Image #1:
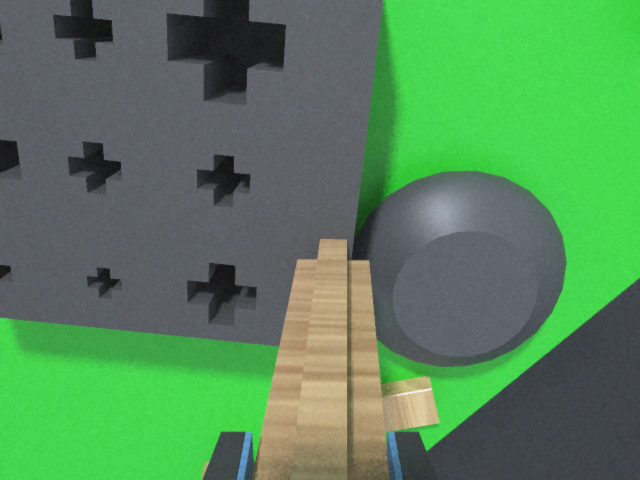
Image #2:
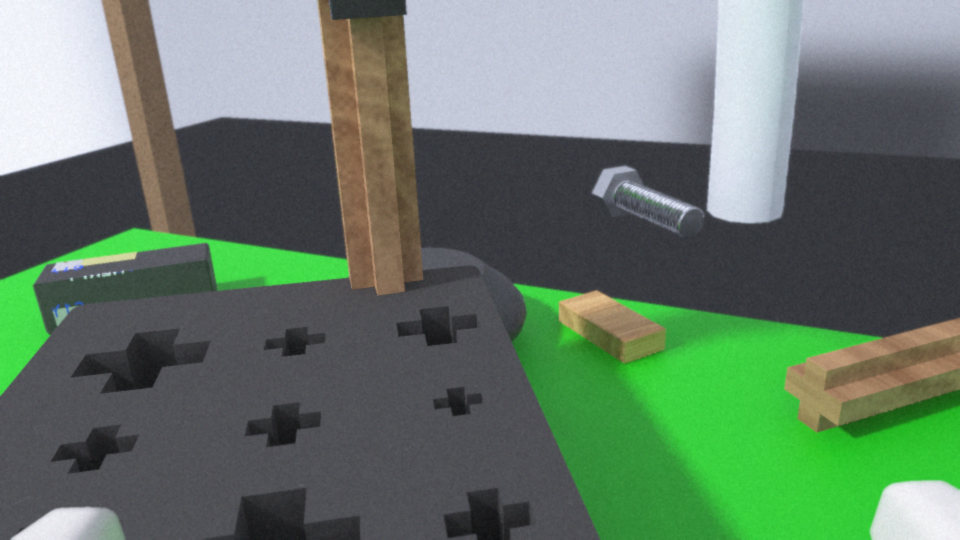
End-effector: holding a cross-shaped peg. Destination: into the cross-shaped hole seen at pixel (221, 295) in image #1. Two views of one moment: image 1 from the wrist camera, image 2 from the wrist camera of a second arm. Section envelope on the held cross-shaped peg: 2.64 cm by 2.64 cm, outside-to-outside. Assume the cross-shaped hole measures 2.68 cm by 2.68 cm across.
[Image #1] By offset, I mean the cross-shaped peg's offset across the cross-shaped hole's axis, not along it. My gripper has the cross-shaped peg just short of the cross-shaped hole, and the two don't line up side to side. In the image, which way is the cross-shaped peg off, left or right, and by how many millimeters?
Right, 38.4 mm
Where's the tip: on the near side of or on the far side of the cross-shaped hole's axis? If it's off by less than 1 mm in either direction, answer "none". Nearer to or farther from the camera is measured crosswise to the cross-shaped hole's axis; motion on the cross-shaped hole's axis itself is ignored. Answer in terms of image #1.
Near side
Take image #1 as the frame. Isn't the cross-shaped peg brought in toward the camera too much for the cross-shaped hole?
Yes
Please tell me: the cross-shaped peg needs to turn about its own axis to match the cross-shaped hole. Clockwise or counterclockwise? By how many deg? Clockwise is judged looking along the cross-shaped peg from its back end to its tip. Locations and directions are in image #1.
5° clockwise
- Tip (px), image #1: (333, 271)
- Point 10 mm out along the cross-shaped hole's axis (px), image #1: (215, 308)
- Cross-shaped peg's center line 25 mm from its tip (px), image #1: (331, 305)
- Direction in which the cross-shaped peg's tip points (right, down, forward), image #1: [0.05, -0.38, 0.92]
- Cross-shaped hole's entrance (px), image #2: (438, 325)
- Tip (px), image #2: (386, 279)
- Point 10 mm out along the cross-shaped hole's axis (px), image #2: (436, 297)
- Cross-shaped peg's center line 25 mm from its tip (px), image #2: (380, 216)
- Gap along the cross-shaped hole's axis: 0.2 mm
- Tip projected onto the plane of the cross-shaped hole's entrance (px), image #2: (386, 280)
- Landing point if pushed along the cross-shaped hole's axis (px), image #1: (333, 271)
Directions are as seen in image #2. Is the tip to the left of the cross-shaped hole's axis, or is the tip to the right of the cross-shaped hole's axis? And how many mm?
16.8 mm left
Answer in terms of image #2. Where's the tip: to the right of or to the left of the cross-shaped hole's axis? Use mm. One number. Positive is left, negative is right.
+16.8
